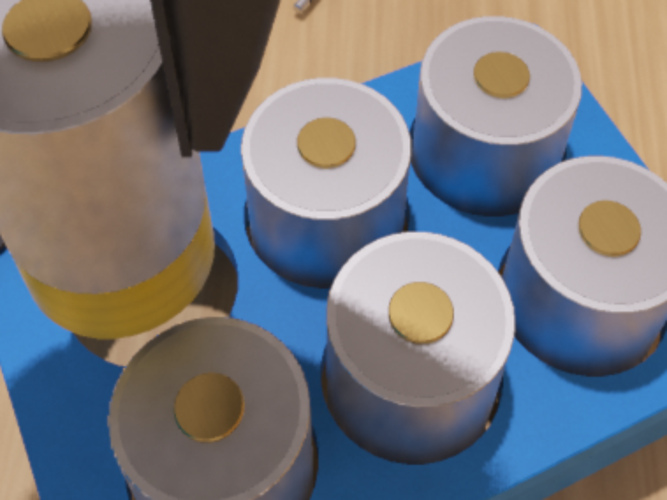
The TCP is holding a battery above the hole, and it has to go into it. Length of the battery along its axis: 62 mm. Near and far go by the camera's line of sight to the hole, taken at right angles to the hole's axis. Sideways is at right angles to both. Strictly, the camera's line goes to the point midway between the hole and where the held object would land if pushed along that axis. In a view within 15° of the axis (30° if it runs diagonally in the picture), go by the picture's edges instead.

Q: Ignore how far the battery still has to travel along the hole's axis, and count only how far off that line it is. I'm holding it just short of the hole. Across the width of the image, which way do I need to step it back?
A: To the right.

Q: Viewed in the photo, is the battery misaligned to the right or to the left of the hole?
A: Left

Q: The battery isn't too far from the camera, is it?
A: No, it isn't.
